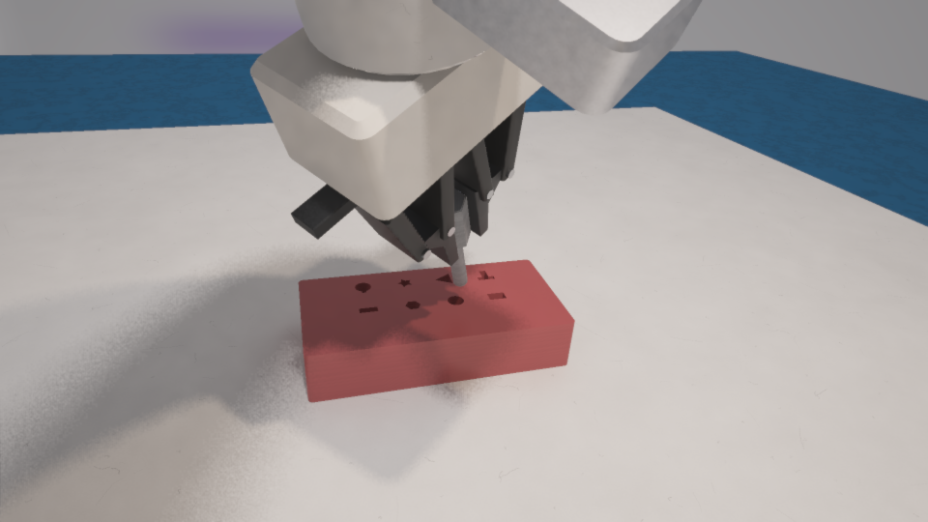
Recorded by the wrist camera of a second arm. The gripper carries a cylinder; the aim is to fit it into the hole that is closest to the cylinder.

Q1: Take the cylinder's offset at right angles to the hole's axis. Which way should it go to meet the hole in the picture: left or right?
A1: Left
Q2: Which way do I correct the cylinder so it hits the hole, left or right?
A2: left
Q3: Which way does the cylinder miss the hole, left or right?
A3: right
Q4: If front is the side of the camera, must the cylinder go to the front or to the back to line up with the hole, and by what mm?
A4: To the back, 2 mm.
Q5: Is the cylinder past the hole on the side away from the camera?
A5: No
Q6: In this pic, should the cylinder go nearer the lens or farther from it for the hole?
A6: Farther
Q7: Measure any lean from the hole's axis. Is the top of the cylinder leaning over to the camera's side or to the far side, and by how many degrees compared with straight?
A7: To the camera's side, 27.1 degrees.
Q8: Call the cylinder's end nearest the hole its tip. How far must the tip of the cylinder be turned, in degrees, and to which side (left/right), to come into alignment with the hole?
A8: 6.9 degrees, left
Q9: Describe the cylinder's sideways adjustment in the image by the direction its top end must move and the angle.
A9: Right, 6.9°
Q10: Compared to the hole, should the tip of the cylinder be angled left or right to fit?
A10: Left.
